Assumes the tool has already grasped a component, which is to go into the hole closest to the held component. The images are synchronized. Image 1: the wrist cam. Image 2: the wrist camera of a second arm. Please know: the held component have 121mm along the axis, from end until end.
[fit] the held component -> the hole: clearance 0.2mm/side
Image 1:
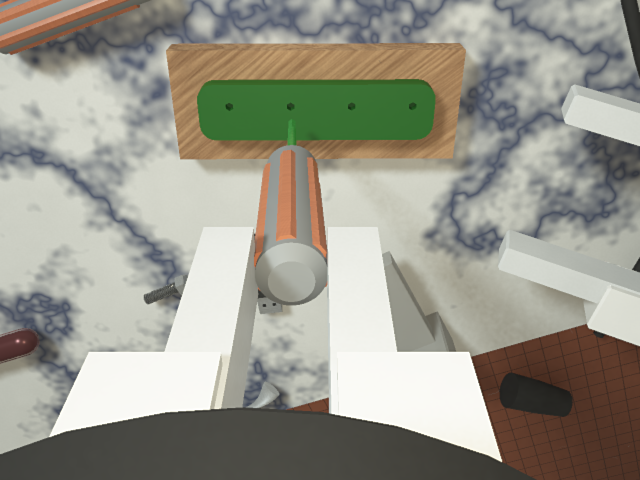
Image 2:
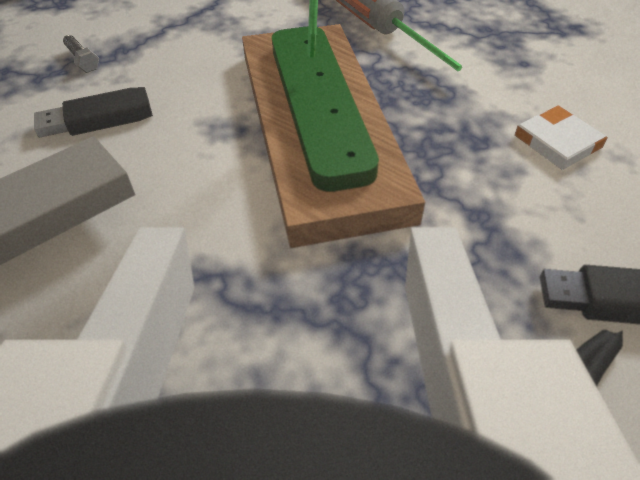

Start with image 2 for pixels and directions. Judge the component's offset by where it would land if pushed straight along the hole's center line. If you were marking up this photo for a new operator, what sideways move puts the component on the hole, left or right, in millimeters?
Right, 3.2 mm
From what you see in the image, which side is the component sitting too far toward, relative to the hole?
The left
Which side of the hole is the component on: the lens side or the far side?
the lens side
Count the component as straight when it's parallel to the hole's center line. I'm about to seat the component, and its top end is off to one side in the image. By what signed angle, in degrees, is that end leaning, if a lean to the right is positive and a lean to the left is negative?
4°
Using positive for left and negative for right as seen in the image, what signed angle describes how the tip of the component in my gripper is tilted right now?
4°
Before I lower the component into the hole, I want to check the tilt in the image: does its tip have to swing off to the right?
Yes
